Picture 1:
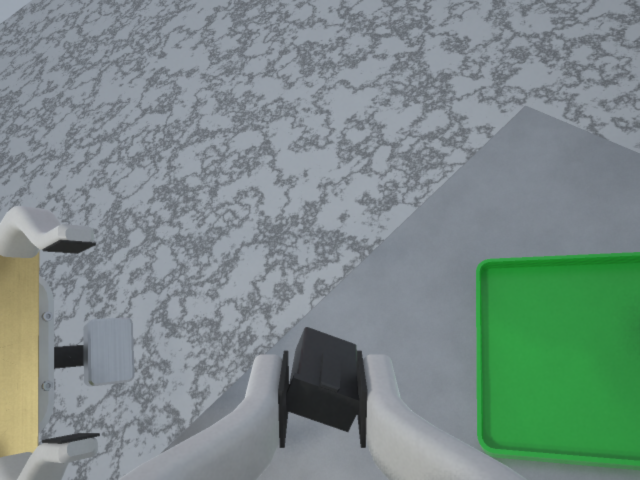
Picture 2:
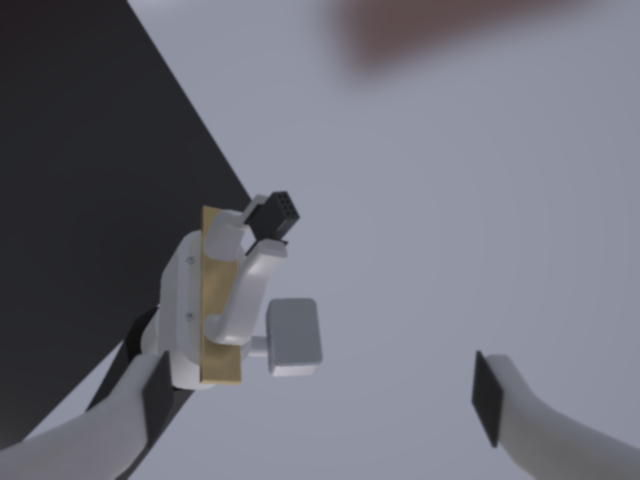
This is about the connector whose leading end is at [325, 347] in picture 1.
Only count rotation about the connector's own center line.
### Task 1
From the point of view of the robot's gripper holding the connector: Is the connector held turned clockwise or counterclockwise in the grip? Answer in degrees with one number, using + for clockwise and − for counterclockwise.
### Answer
21

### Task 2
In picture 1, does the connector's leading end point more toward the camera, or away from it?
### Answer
away

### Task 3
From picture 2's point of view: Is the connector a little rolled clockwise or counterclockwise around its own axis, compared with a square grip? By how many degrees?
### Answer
counterclockwise, 21 degrees

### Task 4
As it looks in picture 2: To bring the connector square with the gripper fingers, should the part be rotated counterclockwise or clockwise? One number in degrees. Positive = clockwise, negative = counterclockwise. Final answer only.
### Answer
21
